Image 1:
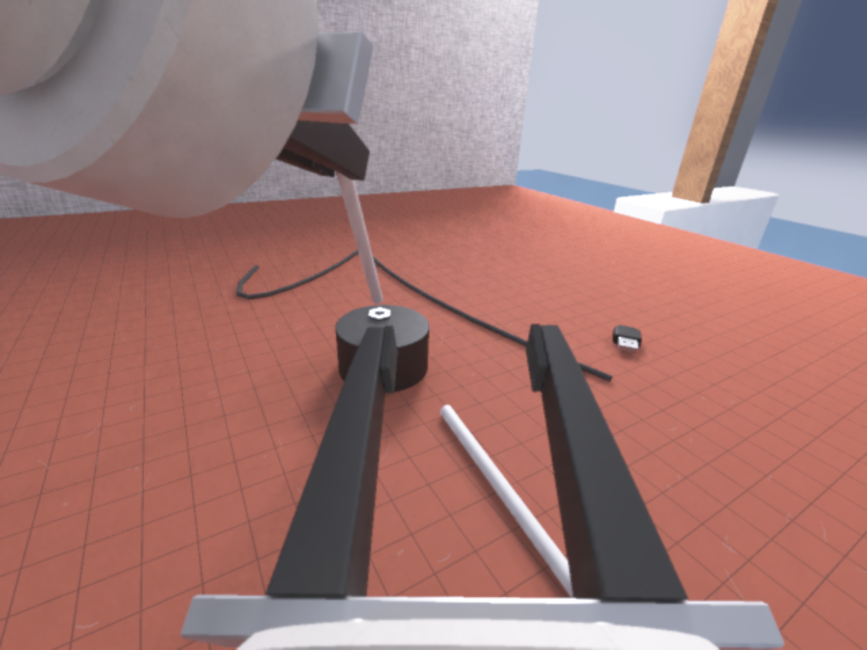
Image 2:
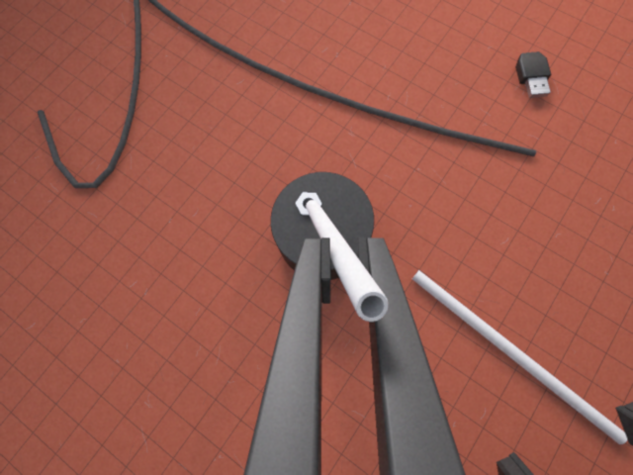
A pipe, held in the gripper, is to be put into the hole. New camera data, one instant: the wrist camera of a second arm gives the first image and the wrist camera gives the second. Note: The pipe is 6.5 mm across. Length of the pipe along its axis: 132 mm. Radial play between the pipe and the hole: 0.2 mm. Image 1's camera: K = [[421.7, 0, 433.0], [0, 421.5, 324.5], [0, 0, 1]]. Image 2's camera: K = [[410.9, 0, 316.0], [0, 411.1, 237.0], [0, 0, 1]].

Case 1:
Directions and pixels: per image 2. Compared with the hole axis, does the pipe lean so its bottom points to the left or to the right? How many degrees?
left, 4°
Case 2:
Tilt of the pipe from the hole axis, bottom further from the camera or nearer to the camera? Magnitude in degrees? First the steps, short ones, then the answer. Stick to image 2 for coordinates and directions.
Bottom at [312, 206]
50 mm back along its center line: [323, 225]
If it were straight, that would be at [306, 161]
The difference has a component of 59.2 px nearer to the camera
At about 2.38 px/mm, that's 59.2 / 2.38 = 24.9 mm
Its tail end leans asin(24.9 / 50) = 30° that way, so its bottom points further from the camera
Answer: further, 30°
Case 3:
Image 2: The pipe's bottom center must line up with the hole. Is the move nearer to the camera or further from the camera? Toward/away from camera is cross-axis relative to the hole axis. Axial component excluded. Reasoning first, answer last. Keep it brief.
Image 2: bottom at [312, 206], hole at [308, 203]
Image 1: bottom at [377, 299], hole at [379, 312]
Let g be the gap along the axis, d the offset away from image 2's camera, and s the offset to the right in image 2
s ≈ 1.7 mm
In image 2 it looks -1.9 mm out along the axis: 0.36 g + 0.93 d - 0.01 s = -1.9
In image 1 it looks 8.1 mm out along the axis: 0.9 g + 0.41 d - 0.17 s = 8.1
Solving: g = 12.4 mm, d = -6.8 mm
Answer: further
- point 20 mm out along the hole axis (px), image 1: [379, 283]
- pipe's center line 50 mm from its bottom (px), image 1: [361, 240]
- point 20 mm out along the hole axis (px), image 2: [306, 188]
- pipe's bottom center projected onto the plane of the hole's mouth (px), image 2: [313, 214]
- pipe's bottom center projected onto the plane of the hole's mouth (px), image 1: [377, 318]
